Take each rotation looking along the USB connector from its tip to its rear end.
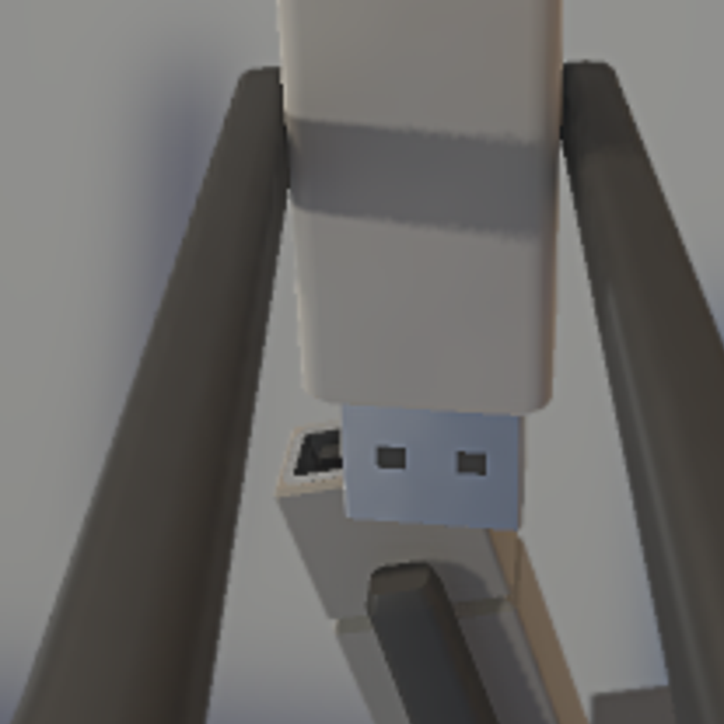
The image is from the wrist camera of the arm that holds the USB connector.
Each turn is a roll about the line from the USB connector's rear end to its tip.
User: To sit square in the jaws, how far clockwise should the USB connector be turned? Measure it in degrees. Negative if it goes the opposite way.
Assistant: 8
